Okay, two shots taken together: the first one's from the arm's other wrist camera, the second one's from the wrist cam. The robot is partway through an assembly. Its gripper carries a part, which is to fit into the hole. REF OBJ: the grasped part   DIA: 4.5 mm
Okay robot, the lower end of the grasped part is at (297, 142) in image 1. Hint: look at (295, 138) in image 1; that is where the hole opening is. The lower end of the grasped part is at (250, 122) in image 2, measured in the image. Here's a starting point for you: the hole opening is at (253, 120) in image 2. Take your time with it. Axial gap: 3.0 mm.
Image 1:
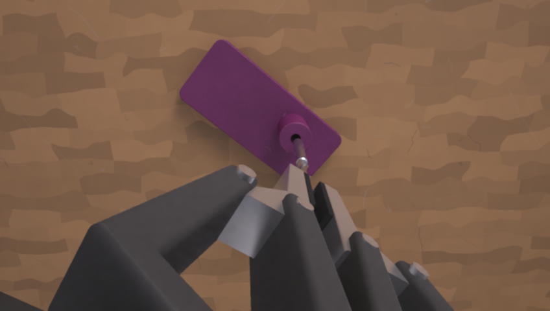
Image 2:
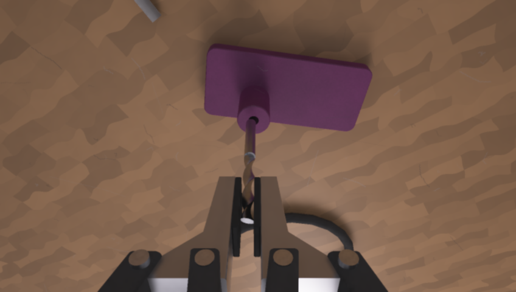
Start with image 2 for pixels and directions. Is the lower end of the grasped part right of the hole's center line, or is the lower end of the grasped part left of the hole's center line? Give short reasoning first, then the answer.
Leading end at (250, 122), hole at (253, 120)
Gap along the axis ≈ 3.0 mm
Pushed straight in, it lands at (251, 119)
Its miss has a component of 2.5 px left
Scale that way ≈ 2.14 px/mm
Offset = 2.5 / 2.14 = 1.2 mm
Final answer: left
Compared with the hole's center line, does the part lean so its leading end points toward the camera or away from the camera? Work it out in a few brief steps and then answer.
If it were straight, the part would be seen about 31° from end-on
It's seen about 29° from end-on
Its back end leans 31 - 29 = 2° toward the camera, so its leading end points away from the camera
Final answer: away
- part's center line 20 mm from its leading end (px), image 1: (300, 157)
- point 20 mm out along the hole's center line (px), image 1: (299, 151)
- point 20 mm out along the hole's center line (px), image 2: (252, 145)
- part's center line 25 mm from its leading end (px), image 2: (249, 153)
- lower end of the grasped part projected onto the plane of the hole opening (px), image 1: (297, 141)
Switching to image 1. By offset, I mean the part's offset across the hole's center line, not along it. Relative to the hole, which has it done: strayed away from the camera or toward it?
away
